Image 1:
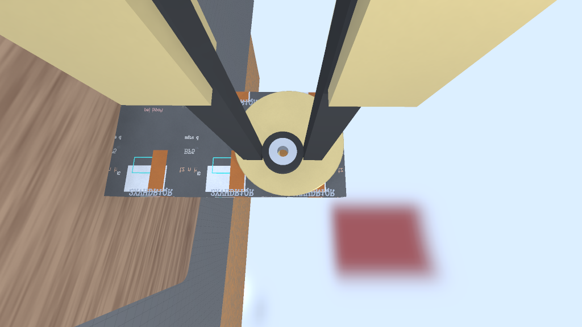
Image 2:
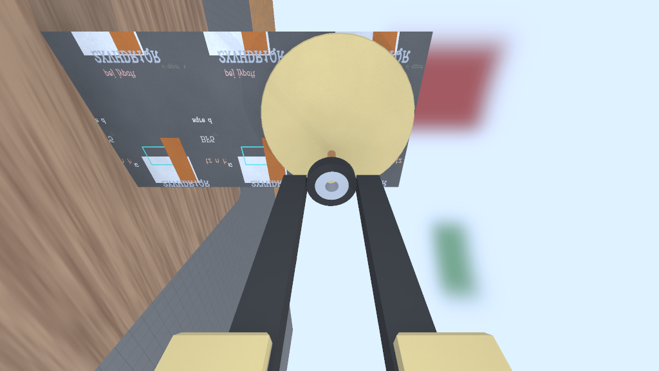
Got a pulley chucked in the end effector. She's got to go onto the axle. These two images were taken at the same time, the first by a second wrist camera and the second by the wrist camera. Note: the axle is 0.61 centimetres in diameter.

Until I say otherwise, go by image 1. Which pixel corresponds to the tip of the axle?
(283, 152)
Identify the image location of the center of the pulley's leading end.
(282, 154)
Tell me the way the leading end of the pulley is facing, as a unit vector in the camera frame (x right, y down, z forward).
[-0.05, 0.19, 0.98]
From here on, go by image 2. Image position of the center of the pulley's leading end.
(331, 177)
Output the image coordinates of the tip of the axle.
(331, 174)
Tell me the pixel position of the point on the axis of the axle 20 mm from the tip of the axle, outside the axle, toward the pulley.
(332, 193)
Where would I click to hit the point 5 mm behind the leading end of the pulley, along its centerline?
(331, 182)
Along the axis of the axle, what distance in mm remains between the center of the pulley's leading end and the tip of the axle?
0.8 mm
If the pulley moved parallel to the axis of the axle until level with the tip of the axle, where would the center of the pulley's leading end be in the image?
(331, 177)
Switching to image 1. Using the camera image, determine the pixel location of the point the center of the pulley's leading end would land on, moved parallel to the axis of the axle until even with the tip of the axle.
(282, 155)
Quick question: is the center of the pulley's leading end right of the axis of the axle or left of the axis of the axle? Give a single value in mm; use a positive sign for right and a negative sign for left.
-0.8
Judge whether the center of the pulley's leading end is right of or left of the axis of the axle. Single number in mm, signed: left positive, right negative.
0.8
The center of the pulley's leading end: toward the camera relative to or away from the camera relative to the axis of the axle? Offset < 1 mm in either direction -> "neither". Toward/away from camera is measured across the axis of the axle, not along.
Toward
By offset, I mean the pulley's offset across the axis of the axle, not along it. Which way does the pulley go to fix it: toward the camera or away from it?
Away from the camera, 2.1 mm.
